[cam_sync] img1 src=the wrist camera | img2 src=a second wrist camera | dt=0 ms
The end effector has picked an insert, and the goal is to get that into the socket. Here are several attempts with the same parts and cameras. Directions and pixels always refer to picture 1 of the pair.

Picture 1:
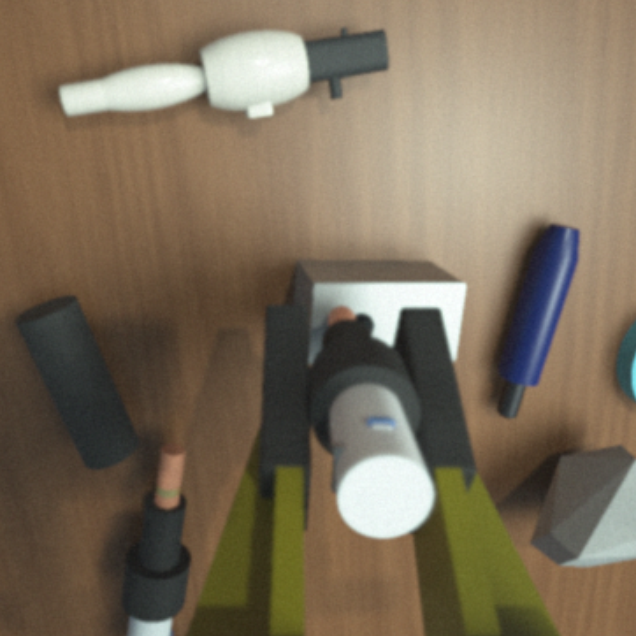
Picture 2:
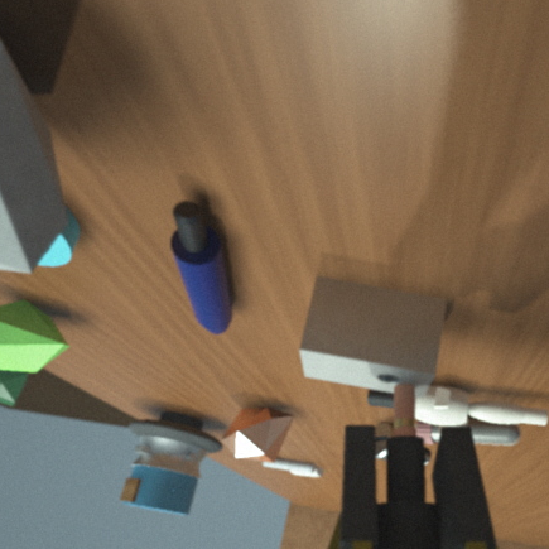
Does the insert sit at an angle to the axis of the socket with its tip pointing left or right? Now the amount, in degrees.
Right, 9 degrees
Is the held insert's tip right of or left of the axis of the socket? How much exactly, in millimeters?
Left, 4.3 mm
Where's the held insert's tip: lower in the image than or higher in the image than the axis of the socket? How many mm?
Higher, 2.5 mm
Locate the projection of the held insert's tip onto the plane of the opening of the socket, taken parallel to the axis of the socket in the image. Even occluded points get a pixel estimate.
[340, 317]
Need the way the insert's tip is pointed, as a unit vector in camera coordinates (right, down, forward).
[-0.02, -0.32, 0.95]
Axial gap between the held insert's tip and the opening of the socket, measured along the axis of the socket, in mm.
0.6 mm

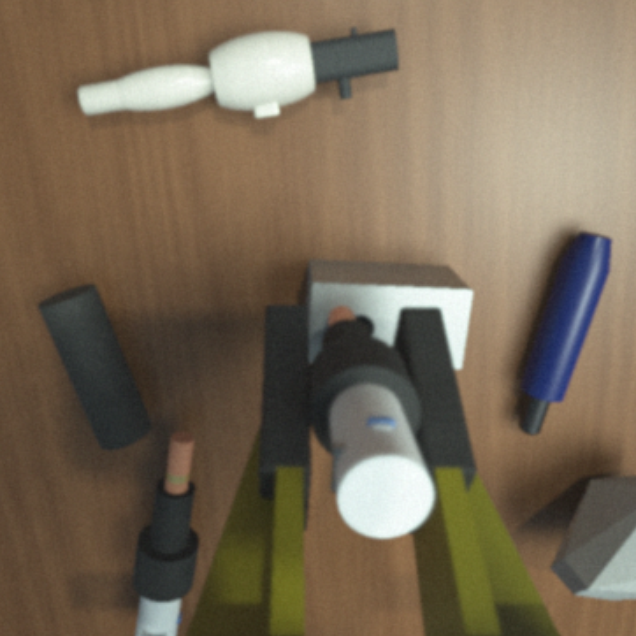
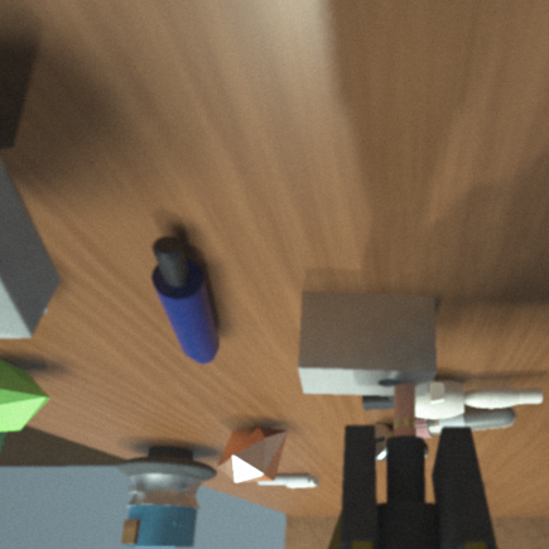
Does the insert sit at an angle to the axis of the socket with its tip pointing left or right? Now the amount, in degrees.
0 degrees
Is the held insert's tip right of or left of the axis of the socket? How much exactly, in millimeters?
Left, 3.1 mm
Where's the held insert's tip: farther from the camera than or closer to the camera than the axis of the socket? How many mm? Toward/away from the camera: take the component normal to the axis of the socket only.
Closer, 3.4 mm
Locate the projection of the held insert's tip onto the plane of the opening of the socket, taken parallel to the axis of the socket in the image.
[341, 317]
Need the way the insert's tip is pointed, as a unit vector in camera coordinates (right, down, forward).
[-0.02, -0.32, 0.95]
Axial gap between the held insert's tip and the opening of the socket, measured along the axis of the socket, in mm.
0.1 mm

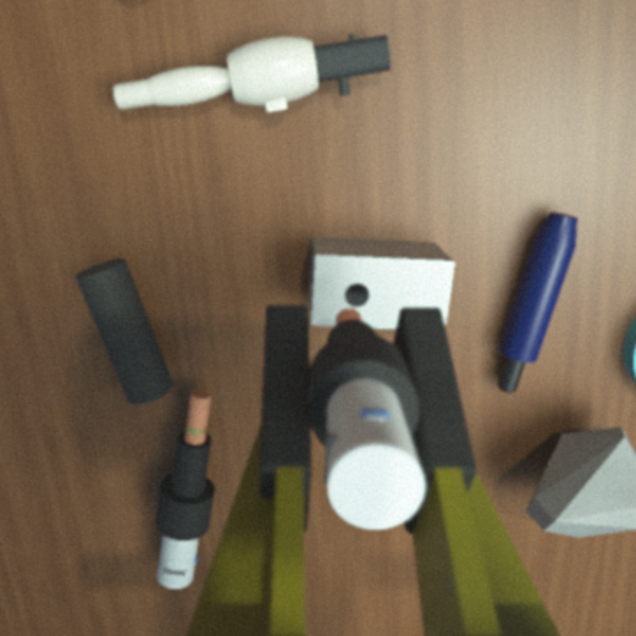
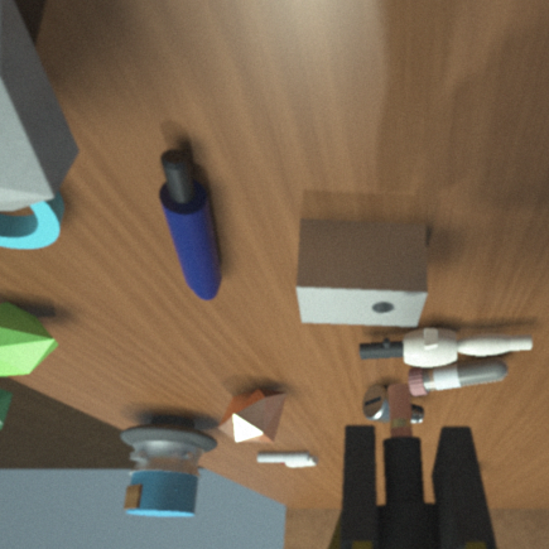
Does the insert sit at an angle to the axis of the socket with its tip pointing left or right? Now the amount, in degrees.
Right, 2 degrees
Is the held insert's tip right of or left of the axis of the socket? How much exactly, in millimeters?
Left, 3.4 mm
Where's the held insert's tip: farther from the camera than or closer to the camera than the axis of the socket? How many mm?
Closer, 2.7 mm
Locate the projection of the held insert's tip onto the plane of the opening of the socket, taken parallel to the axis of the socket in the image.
[340, 289]
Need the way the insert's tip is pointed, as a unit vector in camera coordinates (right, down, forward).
[0.02, -0.29, 0.96]
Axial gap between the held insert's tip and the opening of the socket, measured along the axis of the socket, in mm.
22.0 mm

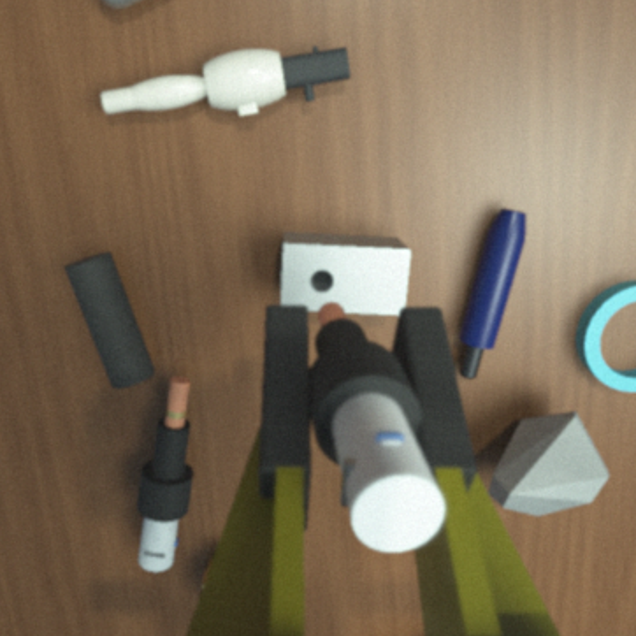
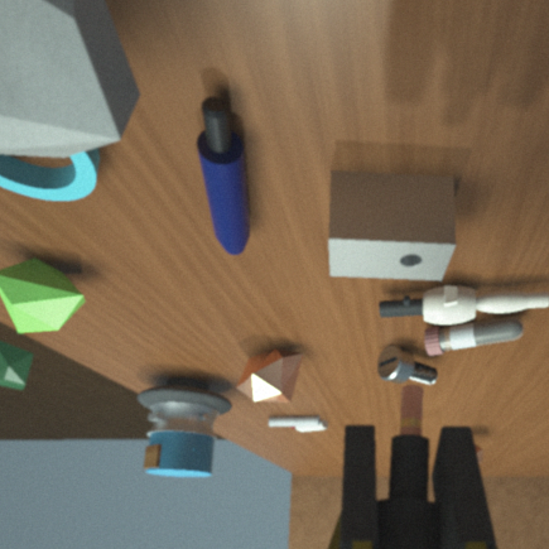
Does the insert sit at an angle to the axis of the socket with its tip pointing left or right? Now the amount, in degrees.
Left, 3 degrees
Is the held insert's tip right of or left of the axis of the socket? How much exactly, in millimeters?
Left, 0.1 mm
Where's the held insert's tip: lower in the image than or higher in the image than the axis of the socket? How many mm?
Higher, 1.5 mm
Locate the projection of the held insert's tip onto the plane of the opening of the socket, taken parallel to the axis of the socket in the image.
[321, 275]
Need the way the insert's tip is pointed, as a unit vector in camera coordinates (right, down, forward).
[-0.08, -0.37, 0.93]
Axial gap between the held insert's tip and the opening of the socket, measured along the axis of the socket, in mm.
36.4 mm

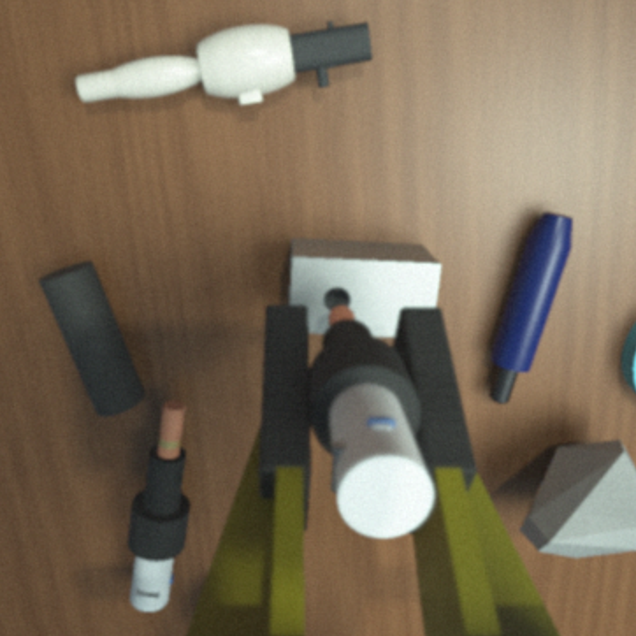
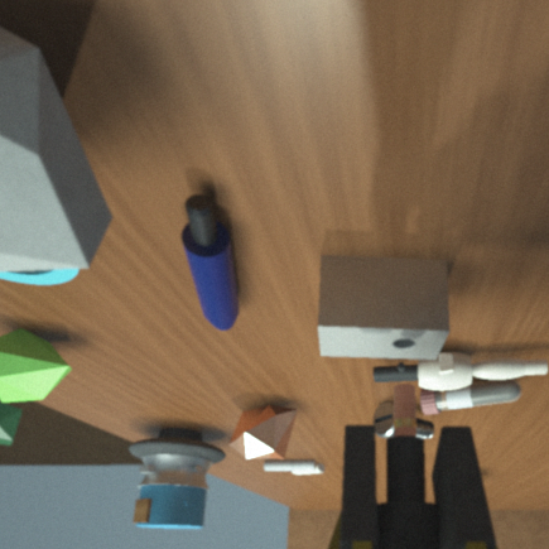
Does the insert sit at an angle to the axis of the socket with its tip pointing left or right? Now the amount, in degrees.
0 degrees
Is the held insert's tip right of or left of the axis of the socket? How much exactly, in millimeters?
0.0 mm
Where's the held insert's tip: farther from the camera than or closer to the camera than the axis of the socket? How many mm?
0.0 mm
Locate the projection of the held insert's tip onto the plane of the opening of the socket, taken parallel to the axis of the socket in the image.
[337, 300]
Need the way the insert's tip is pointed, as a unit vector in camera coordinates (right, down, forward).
[-0.02, -0.32, 0.95]
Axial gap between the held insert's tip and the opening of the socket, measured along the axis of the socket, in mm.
12.3 mm
